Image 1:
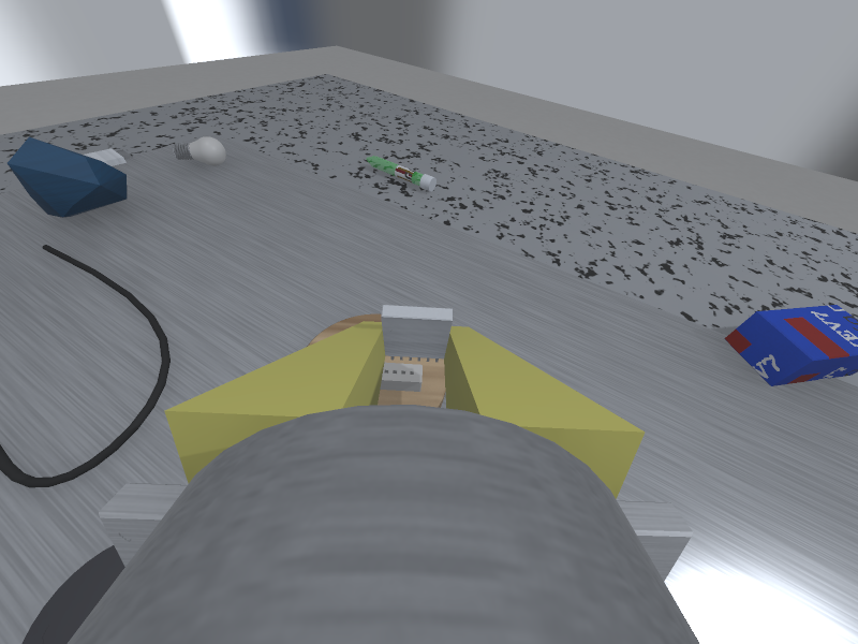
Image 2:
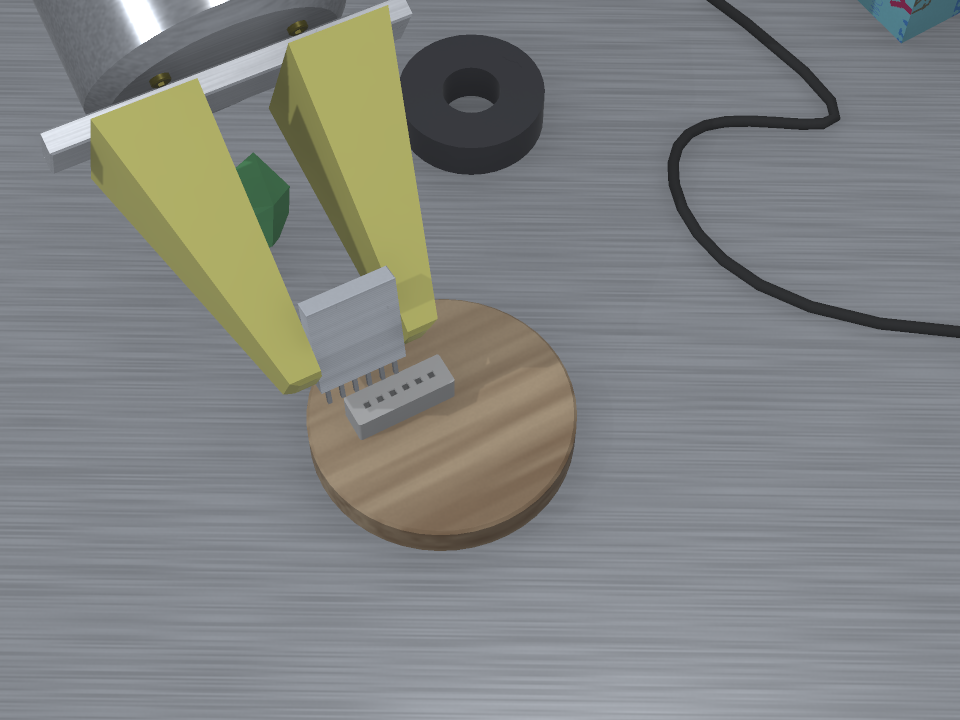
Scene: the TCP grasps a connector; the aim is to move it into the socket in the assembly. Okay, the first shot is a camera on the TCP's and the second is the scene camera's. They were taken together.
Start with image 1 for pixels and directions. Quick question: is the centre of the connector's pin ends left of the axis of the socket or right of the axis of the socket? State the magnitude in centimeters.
right, 0.94 cm

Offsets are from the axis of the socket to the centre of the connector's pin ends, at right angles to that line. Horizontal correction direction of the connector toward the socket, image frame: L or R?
L

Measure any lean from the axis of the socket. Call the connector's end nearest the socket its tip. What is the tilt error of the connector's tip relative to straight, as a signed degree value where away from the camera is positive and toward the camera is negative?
+9.9°

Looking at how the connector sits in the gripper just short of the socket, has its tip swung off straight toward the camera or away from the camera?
Its tip has swung 9.9° away from the camera.

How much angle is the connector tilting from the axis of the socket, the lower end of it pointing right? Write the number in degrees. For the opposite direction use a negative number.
1.6

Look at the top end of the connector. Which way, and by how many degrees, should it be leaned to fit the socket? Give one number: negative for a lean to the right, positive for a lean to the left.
-1.6°

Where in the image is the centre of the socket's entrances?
(390, 371)

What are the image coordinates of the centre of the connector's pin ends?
(414, 359)

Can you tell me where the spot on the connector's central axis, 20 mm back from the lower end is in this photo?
(416, 334)

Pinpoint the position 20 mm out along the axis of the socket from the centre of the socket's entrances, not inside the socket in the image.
(390, 341)

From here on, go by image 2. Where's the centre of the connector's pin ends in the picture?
(363, 387)

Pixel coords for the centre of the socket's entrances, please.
(399, 389)

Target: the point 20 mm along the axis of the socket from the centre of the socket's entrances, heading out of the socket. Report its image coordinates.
(396, 346)

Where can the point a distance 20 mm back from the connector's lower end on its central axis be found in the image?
(353, 331)

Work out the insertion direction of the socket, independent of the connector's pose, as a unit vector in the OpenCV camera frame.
[0.00, 0.52, 0.85]

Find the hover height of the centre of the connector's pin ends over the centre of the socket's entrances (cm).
0.91 cm

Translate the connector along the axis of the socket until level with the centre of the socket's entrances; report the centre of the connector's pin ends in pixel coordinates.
(365, 406)

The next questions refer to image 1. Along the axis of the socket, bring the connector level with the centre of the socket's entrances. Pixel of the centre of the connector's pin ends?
(413, 372)
